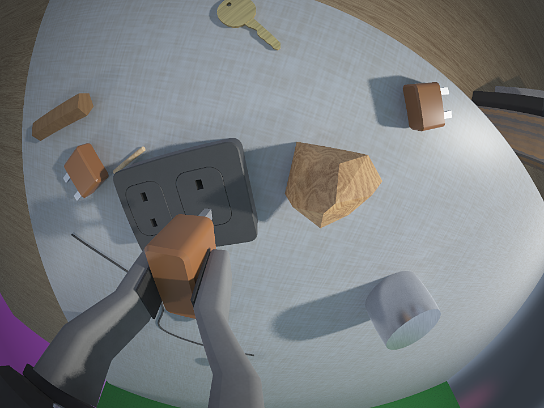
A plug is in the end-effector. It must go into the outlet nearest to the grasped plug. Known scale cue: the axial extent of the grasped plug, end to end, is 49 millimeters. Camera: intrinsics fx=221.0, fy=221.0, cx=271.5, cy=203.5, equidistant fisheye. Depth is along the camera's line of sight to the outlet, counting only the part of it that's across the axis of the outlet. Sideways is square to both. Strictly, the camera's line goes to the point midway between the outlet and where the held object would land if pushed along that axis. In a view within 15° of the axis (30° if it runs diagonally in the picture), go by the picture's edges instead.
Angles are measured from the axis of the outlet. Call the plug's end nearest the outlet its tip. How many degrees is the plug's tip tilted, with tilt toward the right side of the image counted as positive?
7°
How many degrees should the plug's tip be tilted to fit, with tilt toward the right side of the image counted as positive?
-7°
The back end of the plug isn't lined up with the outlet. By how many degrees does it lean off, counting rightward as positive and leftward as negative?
-7°
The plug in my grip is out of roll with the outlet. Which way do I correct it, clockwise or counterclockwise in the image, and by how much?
Counterclockwise, by 11°.
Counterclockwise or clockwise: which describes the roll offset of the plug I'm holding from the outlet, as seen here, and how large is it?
Clockwise, 11°.
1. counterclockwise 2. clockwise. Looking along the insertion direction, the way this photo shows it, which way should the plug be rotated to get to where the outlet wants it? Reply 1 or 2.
1
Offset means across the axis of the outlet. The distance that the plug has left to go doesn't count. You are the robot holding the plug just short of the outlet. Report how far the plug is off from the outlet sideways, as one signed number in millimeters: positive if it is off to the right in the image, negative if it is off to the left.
+13.0 mm
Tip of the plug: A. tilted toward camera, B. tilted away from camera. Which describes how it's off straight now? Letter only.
A
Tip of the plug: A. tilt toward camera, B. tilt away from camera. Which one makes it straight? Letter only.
B
